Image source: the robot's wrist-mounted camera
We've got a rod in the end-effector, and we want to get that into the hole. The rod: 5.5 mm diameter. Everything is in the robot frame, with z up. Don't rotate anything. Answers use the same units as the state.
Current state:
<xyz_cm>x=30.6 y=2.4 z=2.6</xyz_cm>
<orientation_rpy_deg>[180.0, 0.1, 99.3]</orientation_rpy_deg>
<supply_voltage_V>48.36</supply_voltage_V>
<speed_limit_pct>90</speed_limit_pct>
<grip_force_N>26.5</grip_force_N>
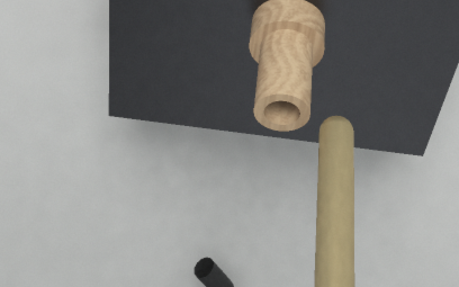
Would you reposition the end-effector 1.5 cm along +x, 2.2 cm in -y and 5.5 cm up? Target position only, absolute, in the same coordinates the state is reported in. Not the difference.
x=32.1 y=0.2 z=8.1
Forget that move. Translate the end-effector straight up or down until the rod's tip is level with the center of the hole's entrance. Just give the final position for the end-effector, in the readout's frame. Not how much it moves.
x=30.6 y=2.4 z=2.4
